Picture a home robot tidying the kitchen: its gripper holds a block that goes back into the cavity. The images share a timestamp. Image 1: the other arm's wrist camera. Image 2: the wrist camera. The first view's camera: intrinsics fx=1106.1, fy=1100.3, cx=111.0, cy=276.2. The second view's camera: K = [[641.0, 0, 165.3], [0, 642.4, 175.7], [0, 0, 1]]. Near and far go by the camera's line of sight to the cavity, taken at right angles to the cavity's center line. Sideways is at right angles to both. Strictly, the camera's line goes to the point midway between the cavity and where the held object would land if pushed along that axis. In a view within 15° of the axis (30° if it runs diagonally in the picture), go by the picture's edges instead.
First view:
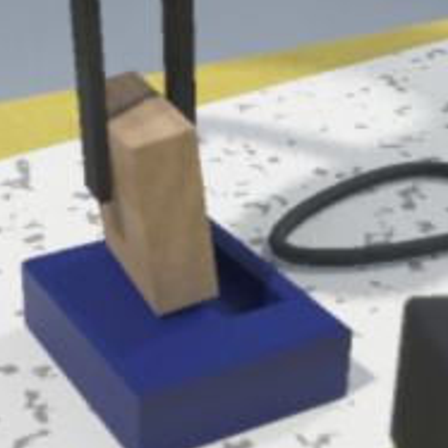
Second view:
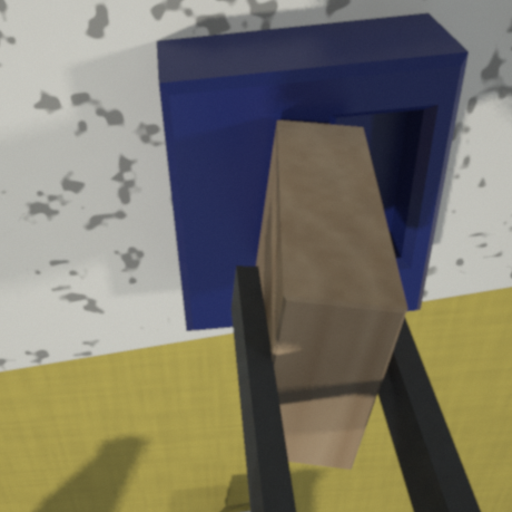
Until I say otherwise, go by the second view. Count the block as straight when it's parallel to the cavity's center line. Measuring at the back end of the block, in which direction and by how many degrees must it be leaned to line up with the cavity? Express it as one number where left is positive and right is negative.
-8°
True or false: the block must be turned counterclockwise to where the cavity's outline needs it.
True
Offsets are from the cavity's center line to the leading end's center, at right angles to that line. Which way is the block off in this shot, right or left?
It's off to the left.
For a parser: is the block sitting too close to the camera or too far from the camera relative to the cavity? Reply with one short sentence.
It is too close to the camera.
